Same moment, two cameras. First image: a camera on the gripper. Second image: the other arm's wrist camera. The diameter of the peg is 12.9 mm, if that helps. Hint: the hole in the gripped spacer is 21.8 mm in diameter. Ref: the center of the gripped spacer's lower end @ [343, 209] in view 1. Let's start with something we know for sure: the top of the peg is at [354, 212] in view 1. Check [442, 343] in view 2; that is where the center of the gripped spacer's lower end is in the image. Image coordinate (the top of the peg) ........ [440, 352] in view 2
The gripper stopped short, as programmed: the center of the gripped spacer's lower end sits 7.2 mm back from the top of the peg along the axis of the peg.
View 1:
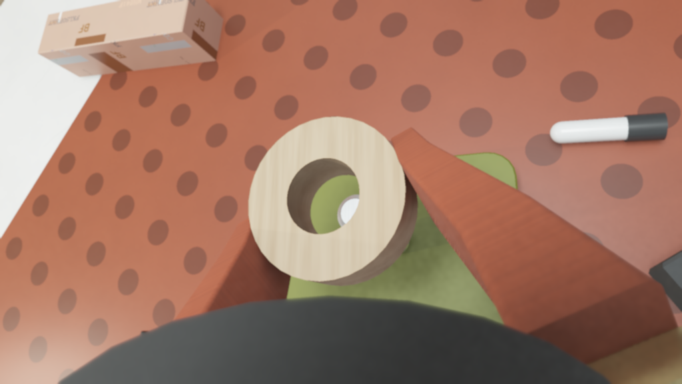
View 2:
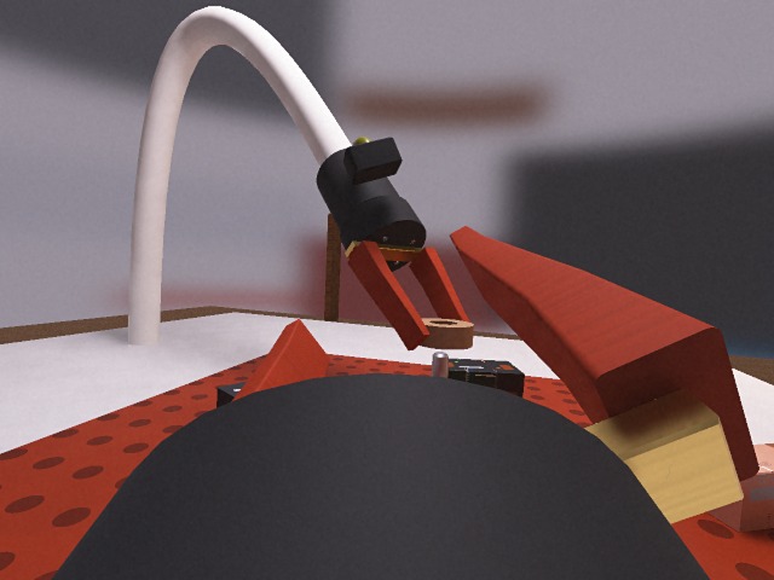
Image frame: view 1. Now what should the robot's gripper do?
It's lined up and straight, so push it straight on.
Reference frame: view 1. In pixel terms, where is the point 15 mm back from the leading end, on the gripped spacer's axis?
[324, 196]
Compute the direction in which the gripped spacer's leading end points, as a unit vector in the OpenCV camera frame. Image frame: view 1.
[0.35, 0.26, 0.90]
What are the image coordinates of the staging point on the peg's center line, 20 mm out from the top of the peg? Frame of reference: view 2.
[442, 327]
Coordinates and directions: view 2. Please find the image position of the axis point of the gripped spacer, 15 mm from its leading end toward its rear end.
[443, 324]
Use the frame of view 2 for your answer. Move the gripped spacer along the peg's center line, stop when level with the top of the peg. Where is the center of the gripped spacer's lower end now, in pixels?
[441, 352]
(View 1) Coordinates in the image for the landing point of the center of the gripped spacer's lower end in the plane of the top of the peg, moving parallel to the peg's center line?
[350, 214]
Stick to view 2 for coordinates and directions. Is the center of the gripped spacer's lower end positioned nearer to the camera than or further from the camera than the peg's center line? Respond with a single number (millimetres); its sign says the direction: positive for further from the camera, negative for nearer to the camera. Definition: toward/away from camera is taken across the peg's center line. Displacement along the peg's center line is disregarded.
1
